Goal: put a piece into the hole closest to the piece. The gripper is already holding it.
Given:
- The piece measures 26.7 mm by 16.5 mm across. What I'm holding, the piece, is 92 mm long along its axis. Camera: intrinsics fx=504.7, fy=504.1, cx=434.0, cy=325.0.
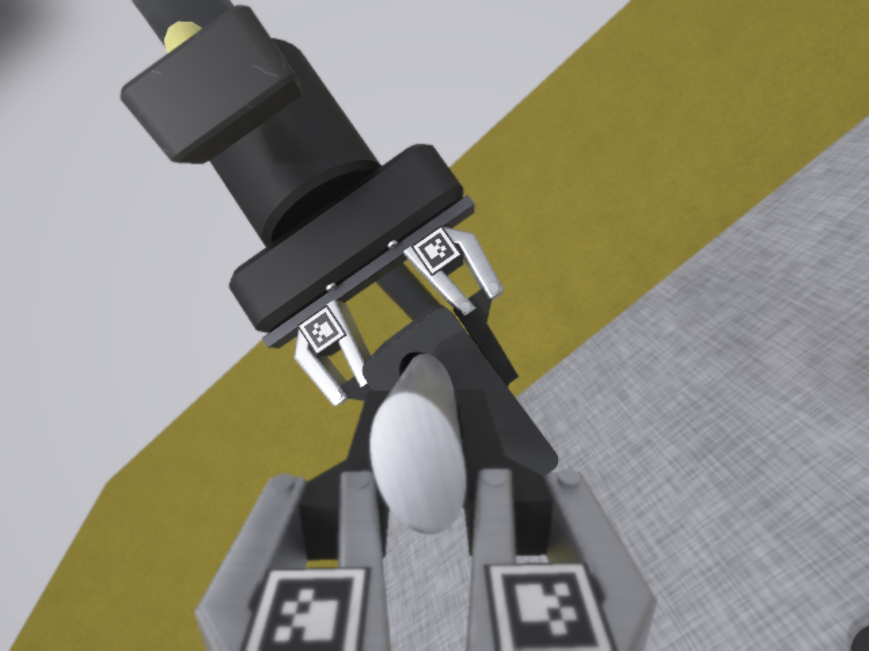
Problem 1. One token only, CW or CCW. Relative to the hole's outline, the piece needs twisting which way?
CCW
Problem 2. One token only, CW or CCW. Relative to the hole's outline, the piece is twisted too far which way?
CW
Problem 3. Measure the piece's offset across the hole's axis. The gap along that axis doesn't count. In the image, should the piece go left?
Yes
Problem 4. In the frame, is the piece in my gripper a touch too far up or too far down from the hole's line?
up
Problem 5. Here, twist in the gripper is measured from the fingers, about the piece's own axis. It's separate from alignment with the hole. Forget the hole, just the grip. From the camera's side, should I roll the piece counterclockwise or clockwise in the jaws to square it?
clockwise
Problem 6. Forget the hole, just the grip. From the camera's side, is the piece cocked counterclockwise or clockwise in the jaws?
counterclockwise
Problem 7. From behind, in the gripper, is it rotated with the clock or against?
against
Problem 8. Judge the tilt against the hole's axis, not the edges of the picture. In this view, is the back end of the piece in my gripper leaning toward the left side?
Yes
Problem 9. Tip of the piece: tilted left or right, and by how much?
Right by 2°
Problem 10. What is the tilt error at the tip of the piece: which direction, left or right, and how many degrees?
Right, 2°
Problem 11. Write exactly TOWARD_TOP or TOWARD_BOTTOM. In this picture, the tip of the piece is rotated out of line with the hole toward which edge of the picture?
TOWARD_BOTTOM
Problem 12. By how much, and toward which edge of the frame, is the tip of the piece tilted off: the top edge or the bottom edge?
2° toward the bottom edge
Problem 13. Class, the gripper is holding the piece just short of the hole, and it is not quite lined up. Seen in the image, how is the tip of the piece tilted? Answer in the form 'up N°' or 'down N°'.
down 2°
